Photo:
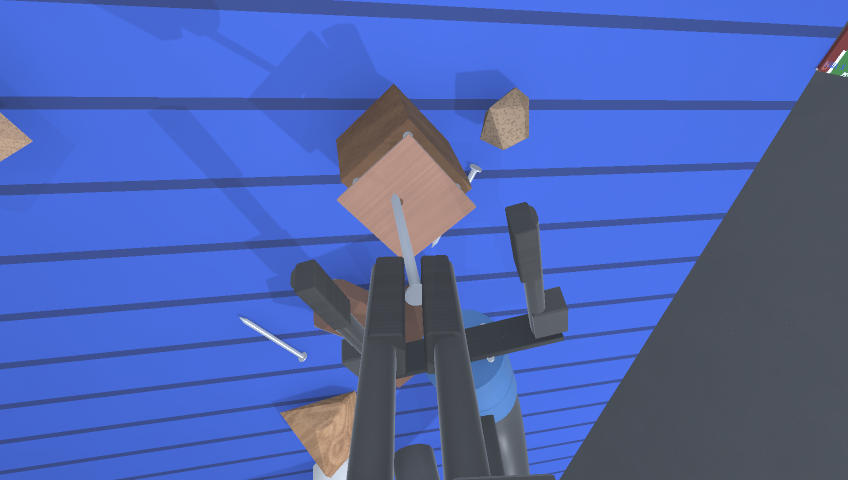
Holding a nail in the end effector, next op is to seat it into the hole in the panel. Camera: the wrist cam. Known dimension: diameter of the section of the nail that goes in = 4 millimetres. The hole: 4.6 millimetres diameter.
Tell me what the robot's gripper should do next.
Swing the nail's tail end 8° left and 5° towards the camera, pivoting on its leading end. Move the nail 2.2 mm right and 6.5 mm away from the camera. Then guide it straight in.
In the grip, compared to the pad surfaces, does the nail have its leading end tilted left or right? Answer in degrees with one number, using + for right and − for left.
-7
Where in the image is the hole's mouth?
(398, 202)
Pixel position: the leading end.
(394, 193)
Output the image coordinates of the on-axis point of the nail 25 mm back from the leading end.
(400, 221)
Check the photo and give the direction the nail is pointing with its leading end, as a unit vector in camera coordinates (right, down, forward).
[-0.17, -0.56, 0.81]
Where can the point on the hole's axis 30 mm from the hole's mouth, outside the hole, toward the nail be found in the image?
(397, 230)
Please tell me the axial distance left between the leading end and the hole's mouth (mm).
4.9 mm
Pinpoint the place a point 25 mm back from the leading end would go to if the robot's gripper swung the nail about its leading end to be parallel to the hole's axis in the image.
(392, 216)
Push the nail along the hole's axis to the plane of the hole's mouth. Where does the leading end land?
(394, 189)
